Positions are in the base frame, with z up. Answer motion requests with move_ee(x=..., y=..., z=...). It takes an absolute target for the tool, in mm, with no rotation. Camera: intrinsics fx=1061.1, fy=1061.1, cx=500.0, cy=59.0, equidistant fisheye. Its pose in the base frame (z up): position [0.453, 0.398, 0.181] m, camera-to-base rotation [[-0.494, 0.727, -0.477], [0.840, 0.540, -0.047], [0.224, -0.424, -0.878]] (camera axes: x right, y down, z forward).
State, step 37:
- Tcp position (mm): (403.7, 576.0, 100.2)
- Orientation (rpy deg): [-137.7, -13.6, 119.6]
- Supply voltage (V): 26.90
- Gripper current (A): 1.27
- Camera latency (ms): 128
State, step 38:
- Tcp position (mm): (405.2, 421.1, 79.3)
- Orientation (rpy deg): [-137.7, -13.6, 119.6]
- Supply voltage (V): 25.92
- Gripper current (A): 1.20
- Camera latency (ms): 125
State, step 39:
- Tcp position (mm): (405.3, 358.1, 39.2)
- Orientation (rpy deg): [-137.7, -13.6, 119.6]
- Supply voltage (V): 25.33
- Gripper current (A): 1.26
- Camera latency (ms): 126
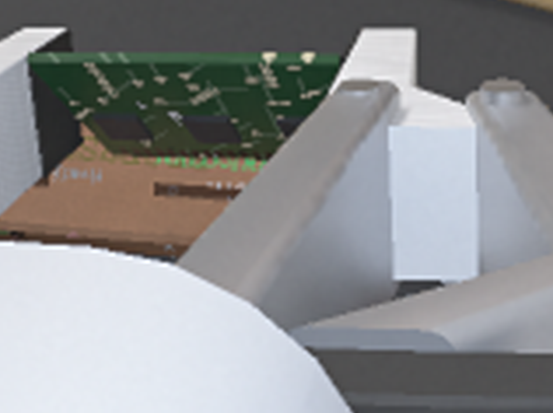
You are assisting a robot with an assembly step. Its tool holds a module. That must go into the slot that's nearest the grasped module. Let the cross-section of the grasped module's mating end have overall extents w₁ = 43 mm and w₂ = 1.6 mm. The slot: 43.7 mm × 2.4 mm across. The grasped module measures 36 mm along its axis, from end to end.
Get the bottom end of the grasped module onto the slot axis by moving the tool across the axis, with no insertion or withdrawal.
move_ee(x=403.8, y=366.0, z=39.2)
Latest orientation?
[-137.7, -13.6, 119.6]
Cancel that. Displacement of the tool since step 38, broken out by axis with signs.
(0.1, -63.0, -40.1)
